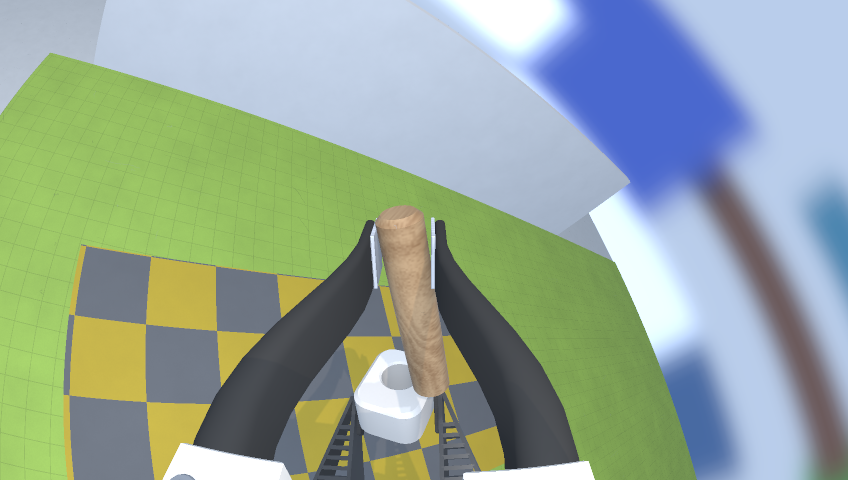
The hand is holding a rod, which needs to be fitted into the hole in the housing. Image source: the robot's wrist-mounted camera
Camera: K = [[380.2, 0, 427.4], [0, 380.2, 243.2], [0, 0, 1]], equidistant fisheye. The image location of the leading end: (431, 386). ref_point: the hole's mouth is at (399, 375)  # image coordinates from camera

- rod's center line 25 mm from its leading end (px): (423, 343)
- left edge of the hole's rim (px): (381, 375)
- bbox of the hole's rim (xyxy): [381, 362, 416, 388]
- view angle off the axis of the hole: 43 deg
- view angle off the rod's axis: 42 deg
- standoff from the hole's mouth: 2.8 mm
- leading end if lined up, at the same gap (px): (398, 370)
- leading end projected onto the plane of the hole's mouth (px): (431, 390)

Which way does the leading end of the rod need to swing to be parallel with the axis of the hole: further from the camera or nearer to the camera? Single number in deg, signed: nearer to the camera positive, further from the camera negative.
-1

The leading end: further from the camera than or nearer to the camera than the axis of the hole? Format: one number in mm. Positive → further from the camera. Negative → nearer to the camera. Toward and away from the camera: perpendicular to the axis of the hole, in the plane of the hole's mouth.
-9.6

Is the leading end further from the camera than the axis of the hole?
no

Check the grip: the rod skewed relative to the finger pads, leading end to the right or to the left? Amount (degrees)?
8 deg right

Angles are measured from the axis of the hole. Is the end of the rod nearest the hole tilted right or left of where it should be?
right

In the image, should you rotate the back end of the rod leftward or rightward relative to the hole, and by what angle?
Rightward, 8°
